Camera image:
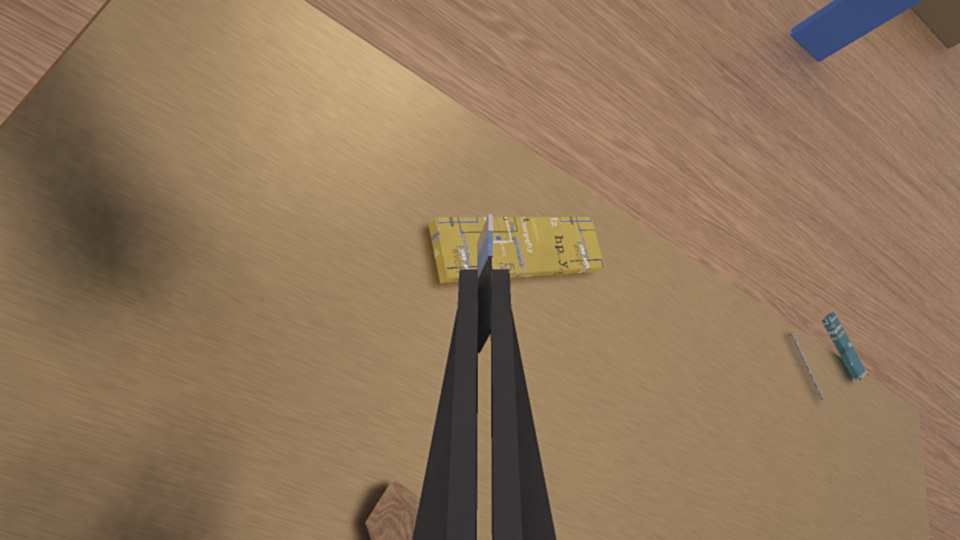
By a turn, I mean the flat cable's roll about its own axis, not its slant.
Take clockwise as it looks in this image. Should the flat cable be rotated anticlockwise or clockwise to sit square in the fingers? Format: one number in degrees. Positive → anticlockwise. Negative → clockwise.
+13.5
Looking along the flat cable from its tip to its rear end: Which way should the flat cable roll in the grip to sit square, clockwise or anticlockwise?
Clockwise
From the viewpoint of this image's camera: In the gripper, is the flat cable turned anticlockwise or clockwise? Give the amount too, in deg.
Clockwise, 13.5 deg
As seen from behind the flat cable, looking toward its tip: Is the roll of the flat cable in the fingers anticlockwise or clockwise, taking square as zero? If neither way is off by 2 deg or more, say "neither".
Clockwise
